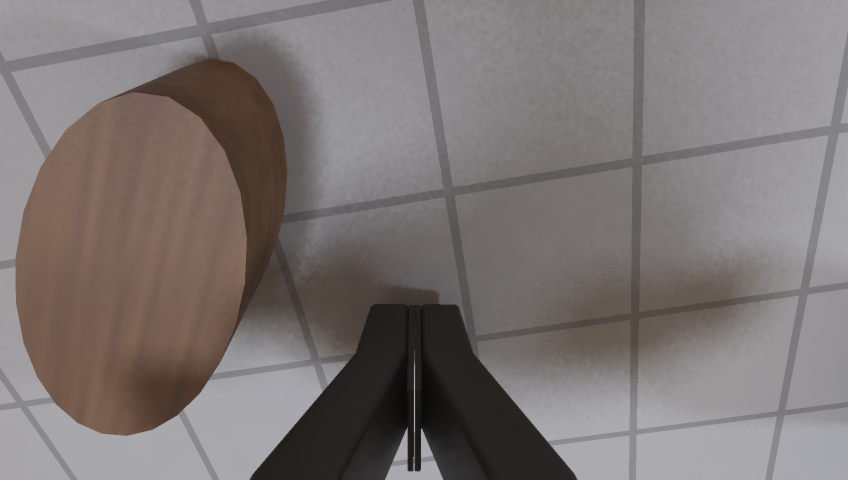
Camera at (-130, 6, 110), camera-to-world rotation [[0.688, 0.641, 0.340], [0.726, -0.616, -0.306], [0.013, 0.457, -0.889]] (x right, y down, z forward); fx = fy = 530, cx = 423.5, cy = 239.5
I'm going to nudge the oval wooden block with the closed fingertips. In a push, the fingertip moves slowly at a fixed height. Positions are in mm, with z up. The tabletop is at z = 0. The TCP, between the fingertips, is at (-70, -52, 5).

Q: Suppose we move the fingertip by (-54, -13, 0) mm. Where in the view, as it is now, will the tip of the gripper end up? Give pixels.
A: (204, 234)

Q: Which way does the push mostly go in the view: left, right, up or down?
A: left

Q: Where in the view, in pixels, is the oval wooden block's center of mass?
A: (166, 250)

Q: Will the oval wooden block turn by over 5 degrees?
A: No.
